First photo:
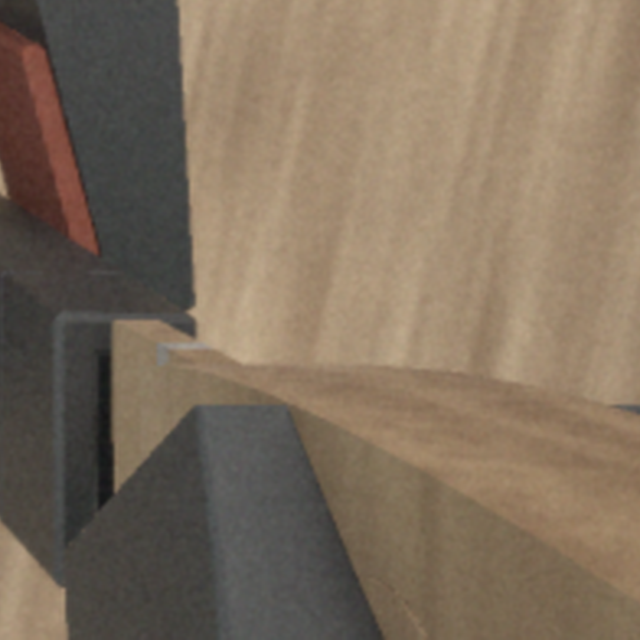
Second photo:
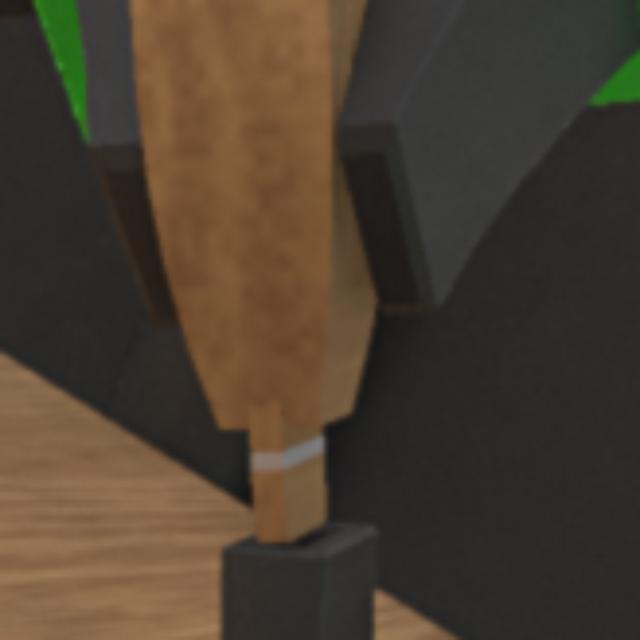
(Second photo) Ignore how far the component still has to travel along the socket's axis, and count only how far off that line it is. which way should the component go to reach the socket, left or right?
right
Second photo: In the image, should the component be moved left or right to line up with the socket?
Right
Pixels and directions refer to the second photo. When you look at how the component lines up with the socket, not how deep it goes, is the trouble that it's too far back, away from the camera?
No
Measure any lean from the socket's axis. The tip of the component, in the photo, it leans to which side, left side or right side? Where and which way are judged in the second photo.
right
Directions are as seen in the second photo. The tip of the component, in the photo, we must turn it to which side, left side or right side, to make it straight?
left
